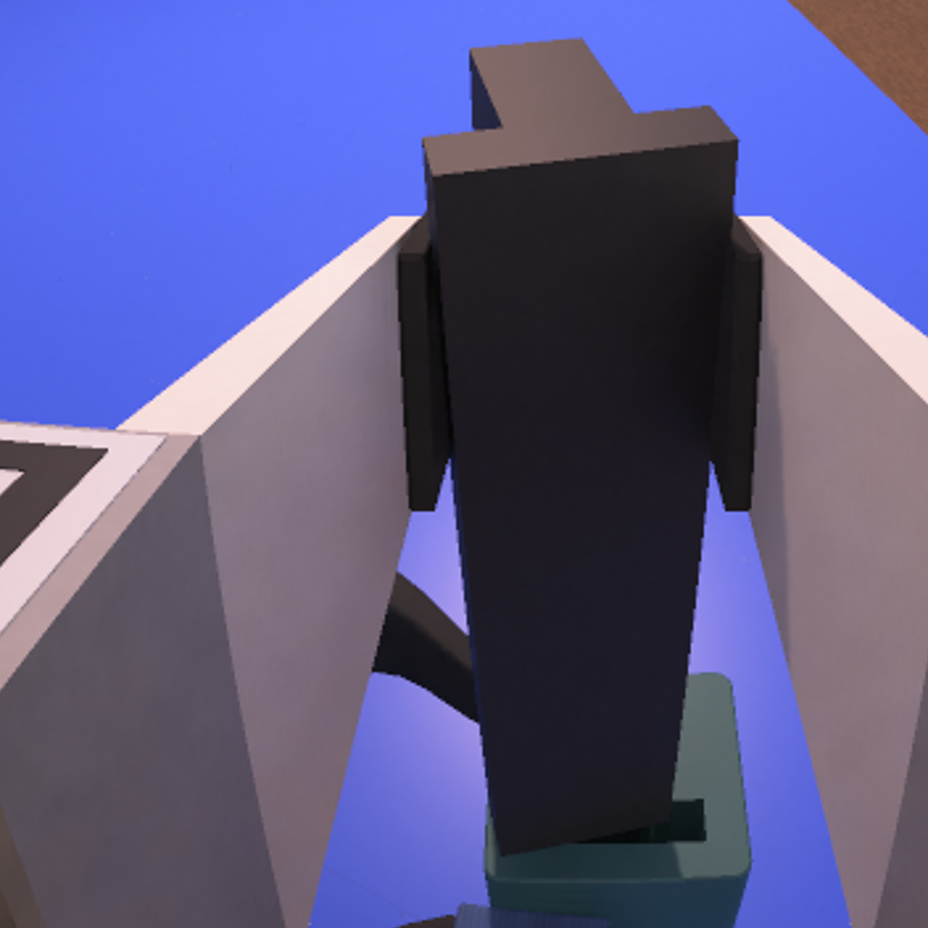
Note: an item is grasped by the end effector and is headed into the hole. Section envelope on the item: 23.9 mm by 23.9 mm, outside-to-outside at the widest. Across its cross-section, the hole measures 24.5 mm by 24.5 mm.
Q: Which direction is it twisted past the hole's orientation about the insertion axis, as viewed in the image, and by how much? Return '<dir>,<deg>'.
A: counterclockwise,14

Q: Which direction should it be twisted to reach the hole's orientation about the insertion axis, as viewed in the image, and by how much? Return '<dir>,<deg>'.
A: clockwise,14

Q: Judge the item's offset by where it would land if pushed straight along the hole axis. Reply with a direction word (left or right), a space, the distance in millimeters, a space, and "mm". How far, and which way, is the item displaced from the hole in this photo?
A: left 7.3 mm

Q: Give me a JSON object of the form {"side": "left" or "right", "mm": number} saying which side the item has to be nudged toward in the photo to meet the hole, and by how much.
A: {"side": "right", "mm": 7.3}
